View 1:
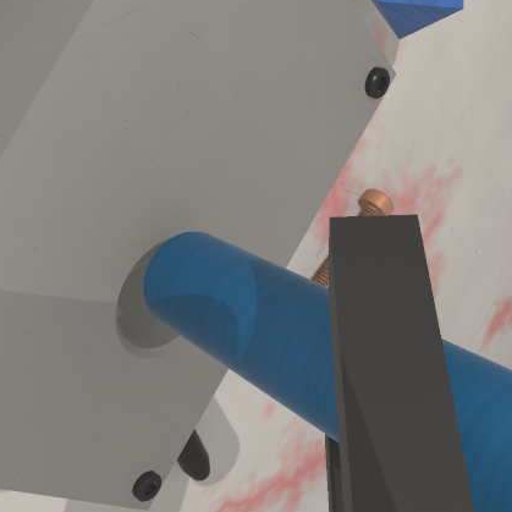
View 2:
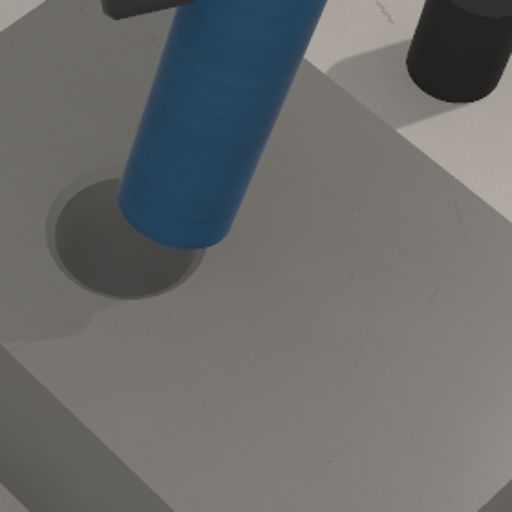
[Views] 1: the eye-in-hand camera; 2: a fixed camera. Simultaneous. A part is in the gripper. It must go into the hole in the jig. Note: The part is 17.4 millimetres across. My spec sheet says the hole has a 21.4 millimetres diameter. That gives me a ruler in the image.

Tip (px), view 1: (189, 280)
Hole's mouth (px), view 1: (169, 298)
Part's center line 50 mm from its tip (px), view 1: (388, 391)
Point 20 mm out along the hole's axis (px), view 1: (247, 344)
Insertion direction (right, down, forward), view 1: [-0.73, -0.39, 0.56]
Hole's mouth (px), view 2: (126, 230)
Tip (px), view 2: (175, 205)
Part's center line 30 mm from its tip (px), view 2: (239, 34)
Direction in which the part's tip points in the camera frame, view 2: [-0.20, 0.56, 0.80]
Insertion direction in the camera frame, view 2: [-0.02, 0.42, 0.91]
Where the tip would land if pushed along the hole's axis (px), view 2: (171, 231)
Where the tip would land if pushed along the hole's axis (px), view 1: (166, 267)
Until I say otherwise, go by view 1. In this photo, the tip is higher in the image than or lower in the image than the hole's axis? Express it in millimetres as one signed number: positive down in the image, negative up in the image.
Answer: -4
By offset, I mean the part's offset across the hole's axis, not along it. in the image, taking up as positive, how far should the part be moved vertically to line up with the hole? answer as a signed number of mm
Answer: -4 mm
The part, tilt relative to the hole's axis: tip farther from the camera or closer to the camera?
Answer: Farther
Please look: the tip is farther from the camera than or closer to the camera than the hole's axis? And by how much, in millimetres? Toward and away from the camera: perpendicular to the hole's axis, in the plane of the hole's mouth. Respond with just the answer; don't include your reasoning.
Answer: Closer, 5 mm
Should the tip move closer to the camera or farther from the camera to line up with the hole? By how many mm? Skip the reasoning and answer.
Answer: Farther, 5 mm
